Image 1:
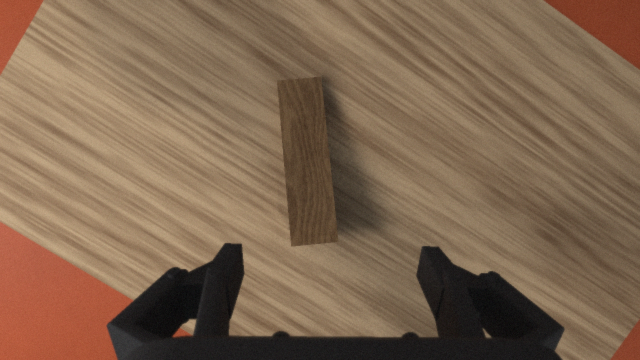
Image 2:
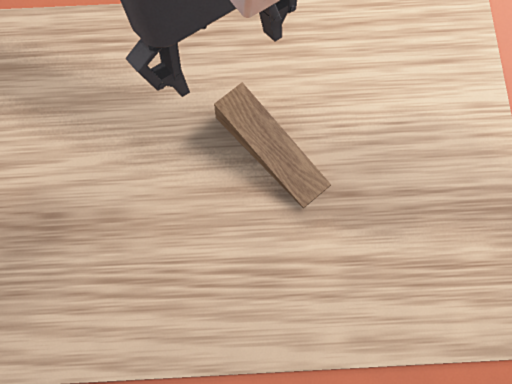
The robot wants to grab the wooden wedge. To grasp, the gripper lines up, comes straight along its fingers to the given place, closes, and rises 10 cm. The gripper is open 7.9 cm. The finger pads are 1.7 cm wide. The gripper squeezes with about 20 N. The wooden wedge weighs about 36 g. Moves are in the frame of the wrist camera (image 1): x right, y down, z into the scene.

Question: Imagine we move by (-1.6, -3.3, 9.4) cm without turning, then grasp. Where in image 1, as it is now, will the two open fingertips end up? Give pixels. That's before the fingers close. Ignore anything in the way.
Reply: (251, 183) and (359, 186)

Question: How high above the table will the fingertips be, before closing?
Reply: 0.9 cm

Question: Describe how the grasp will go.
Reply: It's held firmly, and lifts cleanly.

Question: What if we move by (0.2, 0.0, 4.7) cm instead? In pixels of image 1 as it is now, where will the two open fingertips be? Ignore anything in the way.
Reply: (266, 239) and (398, 241)

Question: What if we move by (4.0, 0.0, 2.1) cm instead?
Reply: (331, 249) and (484, 251)
